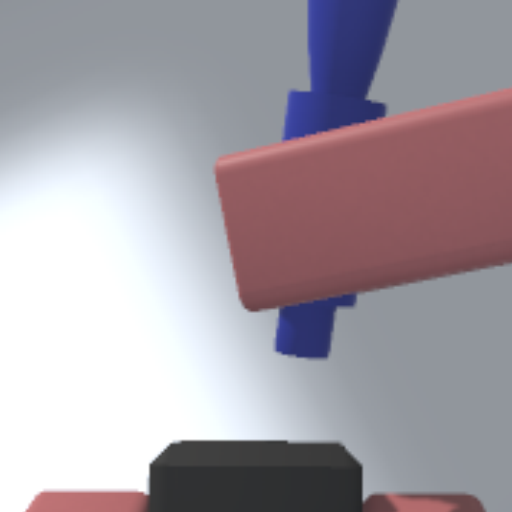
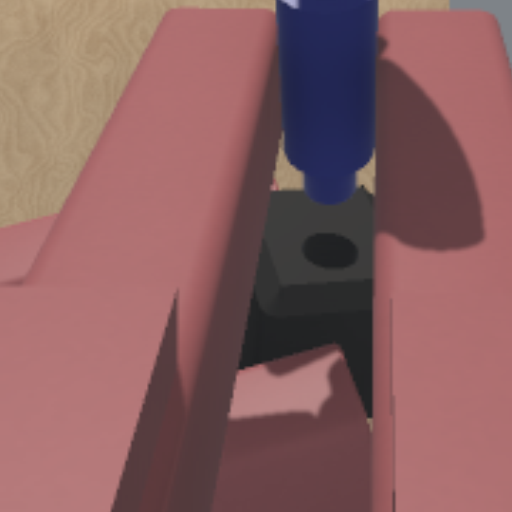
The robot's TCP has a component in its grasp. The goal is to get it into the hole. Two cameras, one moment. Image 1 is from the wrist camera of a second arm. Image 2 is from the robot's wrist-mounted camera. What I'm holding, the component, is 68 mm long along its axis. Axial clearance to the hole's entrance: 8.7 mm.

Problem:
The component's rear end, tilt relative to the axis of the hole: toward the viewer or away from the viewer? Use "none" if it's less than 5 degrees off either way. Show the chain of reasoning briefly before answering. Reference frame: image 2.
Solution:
If it were straight, the component would be seen about 56° from end-on
It's seen about 46° from end-on
Its rear end leans 56 - 46 = 10° toward the viewer, so its leading end points away from the viewer
So: toward
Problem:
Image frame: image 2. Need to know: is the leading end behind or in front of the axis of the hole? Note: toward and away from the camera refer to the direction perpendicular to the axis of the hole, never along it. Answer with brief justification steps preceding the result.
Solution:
Image 2: leading end at (329, 186), hole at (330, 250)
Image 1: leading end at (301, 354), hole at (289, 442)
Let g be the gap along the axis, d the offset away from image 2's camera, and s the offset to the right in image 2
s ≈ -1.0 mm
In image 2 it looks 6.2 mm out along the axis: 0.81 g + 0.59 d = 6.2
In image 1 it looks 1.0 mm across the axis (right is positive): -0.93 d + 0.36 s = 1.0
Solving: g = 8.7 mm, d = -1.5 mm
So: in front
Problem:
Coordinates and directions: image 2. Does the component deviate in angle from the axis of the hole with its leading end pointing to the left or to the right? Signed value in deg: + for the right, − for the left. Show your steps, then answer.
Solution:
Leading end at (329, 186)
20 mm back along its center line: (327, 28)
If it were straight, that would be at (355, 10)
The difference has a component of 24.9 px to the left
At about 10.4 px/mm, that's 24.9 / 10.4 = 2.4 mm
Its rear end leans asin(2.4 / 20) = 7° that way, so its leading end points to the right
So: 7
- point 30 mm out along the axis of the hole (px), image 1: (292, 145)
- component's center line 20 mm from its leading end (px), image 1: (330, 153)
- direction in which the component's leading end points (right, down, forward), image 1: [-0.14, 0.99, 0.08]
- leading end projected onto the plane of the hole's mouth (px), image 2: (319, 257)
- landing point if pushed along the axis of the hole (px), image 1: (300, 442)
